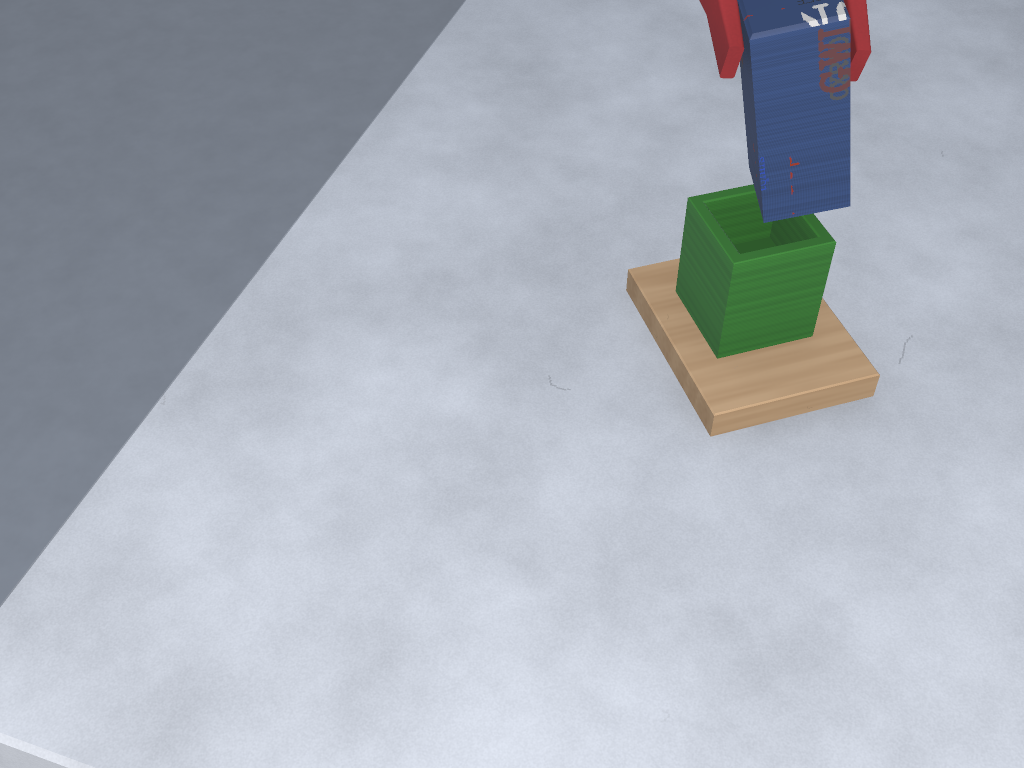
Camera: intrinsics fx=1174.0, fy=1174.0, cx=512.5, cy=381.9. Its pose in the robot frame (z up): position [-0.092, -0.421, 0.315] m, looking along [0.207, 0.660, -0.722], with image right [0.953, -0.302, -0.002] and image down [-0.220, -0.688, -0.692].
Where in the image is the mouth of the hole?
x=760, y=218

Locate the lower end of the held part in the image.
x=798, y=188

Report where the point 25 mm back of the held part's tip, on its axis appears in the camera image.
x=795, y=132

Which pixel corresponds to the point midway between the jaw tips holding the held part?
x=794, y=64

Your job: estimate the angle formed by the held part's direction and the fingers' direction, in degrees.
77 degrees

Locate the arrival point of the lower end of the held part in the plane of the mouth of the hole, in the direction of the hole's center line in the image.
x=792, y=214

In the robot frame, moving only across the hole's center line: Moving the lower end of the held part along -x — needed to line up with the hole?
yes

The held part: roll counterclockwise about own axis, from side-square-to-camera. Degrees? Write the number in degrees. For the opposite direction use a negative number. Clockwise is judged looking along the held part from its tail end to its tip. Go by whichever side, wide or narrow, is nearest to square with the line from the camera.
9

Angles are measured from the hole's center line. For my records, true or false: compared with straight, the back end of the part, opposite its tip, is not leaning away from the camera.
True

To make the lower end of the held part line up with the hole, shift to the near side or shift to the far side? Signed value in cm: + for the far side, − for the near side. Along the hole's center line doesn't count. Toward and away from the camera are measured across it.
-0.5

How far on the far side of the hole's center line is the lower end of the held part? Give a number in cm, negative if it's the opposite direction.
0.5

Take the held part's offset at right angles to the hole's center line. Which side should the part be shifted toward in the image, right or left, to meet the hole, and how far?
Left, 11 mm

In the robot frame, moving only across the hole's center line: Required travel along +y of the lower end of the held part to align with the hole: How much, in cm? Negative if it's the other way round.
0.1

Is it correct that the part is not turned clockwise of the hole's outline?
No

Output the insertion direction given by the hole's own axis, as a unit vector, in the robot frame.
[0.00, 0.00, -1.00]

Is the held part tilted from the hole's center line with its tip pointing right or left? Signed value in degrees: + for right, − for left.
11

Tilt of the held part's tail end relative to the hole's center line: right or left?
left

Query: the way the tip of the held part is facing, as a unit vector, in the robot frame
[0.23, 0.01, -0.97]

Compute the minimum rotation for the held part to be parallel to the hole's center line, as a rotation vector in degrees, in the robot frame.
[-1, 13, 0]
